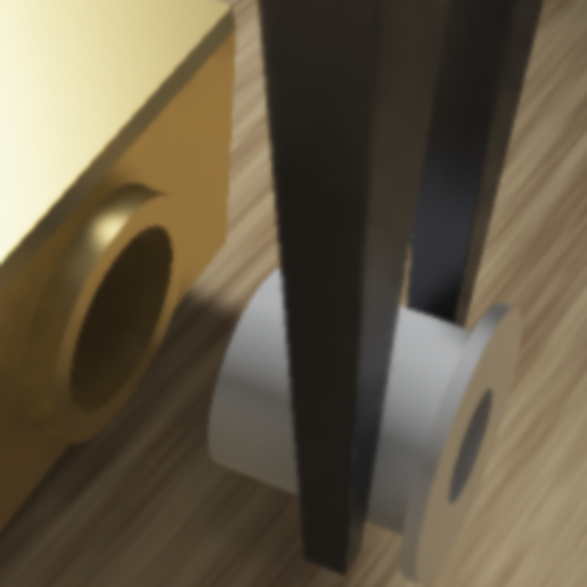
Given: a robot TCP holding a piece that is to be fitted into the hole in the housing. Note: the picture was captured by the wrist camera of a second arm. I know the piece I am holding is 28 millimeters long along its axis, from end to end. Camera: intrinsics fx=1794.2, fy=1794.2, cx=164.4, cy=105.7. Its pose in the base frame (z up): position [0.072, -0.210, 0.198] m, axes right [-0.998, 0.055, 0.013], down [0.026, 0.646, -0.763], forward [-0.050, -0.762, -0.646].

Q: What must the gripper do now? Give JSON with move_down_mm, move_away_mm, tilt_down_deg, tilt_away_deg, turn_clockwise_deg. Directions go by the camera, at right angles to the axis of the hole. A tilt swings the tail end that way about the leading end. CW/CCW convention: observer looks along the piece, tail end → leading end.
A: {"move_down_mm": 1.3, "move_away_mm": 0.7, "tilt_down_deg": 3, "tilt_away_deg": 0, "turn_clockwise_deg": 0}

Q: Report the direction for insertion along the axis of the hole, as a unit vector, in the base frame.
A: [0.84, -0.54, 0.00]

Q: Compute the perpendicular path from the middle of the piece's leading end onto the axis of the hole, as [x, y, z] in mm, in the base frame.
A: [0.3, 0.5, -1.4]
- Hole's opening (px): [123, 319]
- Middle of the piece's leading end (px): [254, 364]
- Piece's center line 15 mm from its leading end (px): [367, 407]
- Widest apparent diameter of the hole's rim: 202 px
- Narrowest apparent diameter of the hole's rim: 70 px
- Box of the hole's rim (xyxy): [69, 225, 172, 413]
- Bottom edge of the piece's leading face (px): [218, 462]
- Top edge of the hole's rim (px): [162, 227]
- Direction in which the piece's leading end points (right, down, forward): [-0.89, -0.29, 0.37]
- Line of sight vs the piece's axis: 74°
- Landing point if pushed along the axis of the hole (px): [125, 309]
